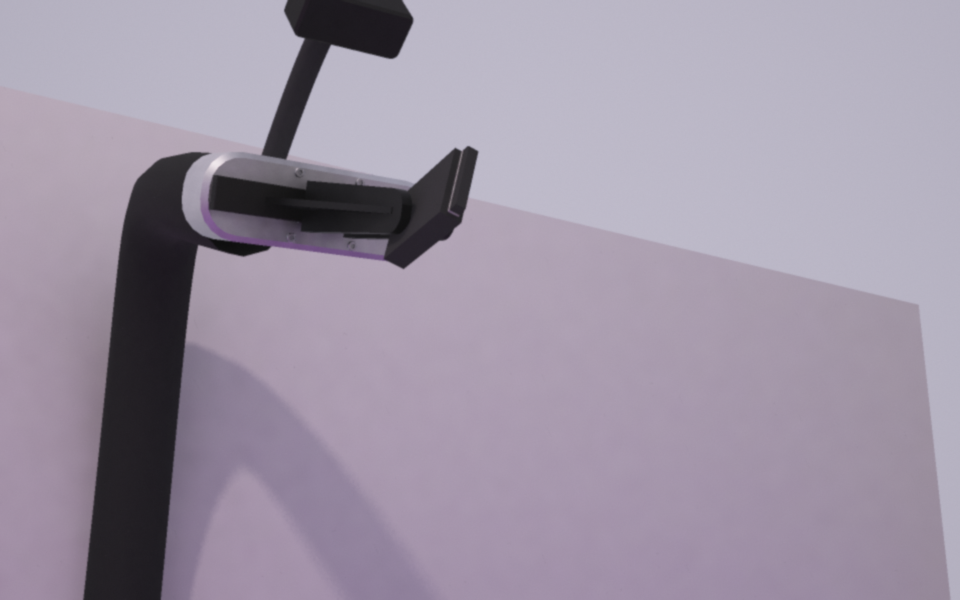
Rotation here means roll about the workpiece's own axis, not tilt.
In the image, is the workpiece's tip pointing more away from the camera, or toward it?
toward

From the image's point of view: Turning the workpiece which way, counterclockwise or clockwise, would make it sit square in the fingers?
counterclockwise

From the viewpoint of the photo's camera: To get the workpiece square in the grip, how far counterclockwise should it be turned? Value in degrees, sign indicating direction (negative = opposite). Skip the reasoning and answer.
20.4

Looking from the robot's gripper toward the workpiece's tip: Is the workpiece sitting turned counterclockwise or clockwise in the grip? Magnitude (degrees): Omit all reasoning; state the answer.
counterclockwise, 20.4°
